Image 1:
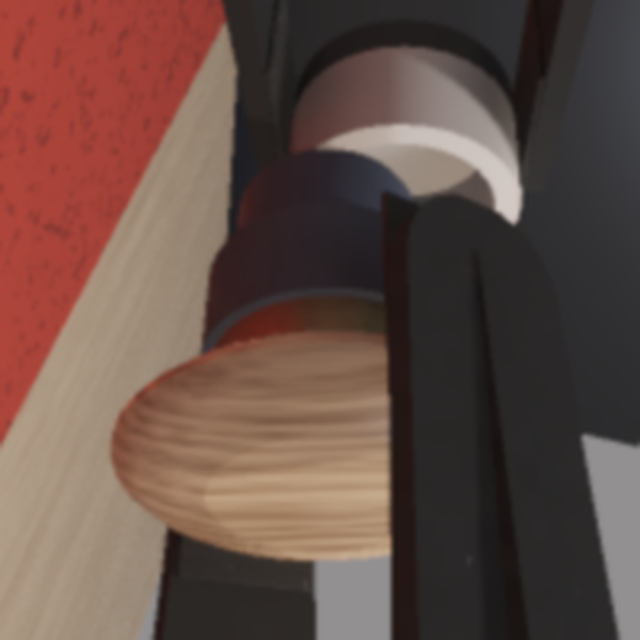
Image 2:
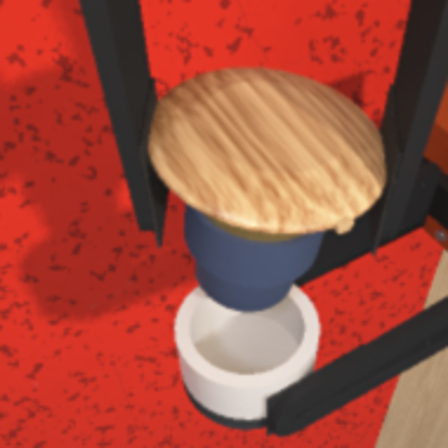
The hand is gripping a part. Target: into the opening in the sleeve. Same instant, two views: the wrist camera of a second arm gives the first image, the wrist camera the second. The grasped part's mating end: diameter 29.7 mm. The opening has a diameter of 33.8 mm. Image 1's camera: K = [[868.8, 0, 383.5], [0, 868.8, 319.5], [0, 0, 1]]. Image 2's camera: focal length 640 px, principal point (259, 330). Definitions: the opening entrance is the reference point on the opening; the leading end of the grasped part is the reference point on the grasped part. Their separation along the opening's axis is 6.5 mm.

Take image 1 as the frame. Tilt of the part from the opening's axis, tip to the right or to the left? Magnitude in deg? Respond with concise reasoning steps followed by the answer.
Tip at (328, 212)
50 mm back along its center line: (331, 475)
If it were straight, that would be at (305, 492)
The difference has a component of 25.5 px to the right
At about 7.3 px/mm, that's 25.5 / 7.3 = 3.5 mm
Its rear end leans asin(3.5 / 50) = 4° that way, so its tip points to the left
Final answer: 4° left
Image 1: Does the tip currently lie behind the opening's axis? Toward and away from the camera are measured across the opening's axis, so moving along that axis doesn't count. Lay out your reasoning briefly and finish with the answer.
Image 1: tip at (328, 212), opening at (401, 209)
Image 2: tip at (244, 274), opening at (247, 325)
Let g be the gap along the axis, d the offset away from image 1's camera, and s the offset to the right in image 1
s ≈ -12.8 mm
In image 1 it looks 0.7 mm out along the axis: 0.78 g + 0.63 d + 0.03 s = 0.7
In image 2 it looks -0.9 mm across the axis (right is positive): -0.87 d + 0.49 s = -0.9
Solving: g = 6.4 mm, d = -6.2 mm
Final answer: No
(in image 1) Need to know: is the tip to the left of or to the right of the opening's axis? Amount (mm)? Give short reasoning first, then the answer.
Tip at (328, 212), opening at (401, 209)
Gap along the axis ≈ 6.5 mm
Pushed straight in, it lands at (330, 182)
Its miss has a component of 72.3 px to the left
Scale that way ≈ 5.65 px/mm
Offset = 72.3 / 5.65 = 12.8 mm
Final answer: 12.8 mm left
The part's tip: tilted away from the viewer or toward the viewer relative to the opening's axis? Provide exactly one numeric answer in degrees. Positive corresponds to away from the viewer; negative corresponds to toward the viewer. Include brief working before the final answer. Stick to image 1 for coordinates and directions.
If it were straight, the part would be seen about 51° from end-on
It's seen about 45° from end-on
Its rear end leans 51 - 45 = 6° toward the viewer, so its tip points away from the viewer
Final answer: 6
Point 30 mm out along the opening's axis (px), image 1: (398, 353)
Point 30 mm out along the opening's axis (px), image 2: (247, 256)
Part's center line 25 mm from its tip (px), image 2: (255, 213)
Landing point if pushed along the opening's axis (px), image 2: (244, 288)
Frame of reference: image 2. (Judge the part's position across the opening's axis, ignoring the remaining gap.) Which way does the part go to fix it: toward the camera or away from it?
Toward the camera, 14.2 mm.
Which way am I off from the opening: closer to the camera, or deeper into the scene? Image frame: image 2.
Deeper into the scene.
